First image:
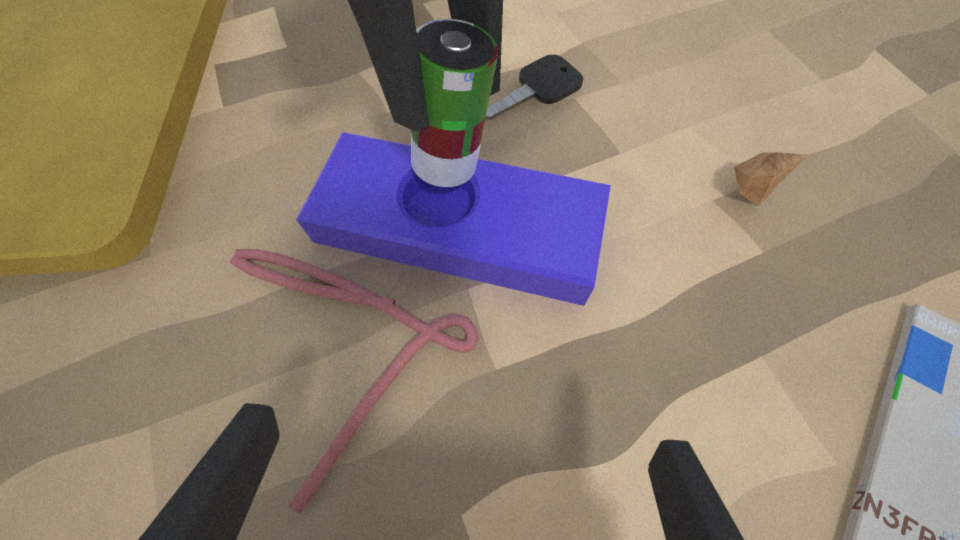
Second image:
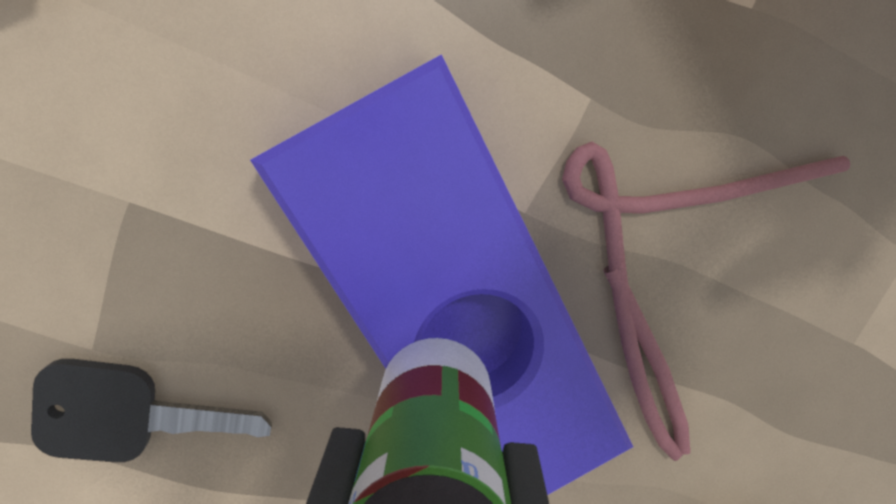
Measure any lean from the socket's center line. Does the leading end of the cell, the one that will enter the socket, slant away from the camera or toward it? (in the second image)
away

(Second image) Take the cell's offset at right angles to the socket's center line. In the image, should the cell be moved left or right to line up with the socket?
Right

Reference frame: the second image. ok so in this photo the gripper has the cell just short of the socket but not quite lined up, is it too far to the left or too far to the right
too far to the left

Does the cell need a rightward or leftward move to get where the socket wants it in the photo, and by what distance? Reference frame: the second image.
Rightward, 12.8 mm

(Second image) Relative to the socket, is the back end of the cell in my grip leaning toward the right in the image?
No

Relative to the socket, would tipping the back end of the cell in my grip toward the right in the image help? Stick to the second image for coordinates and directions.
Yes

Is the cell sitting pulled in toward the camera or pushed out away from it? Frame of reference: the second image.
Pushed out away from the camera, 3.9 mm.
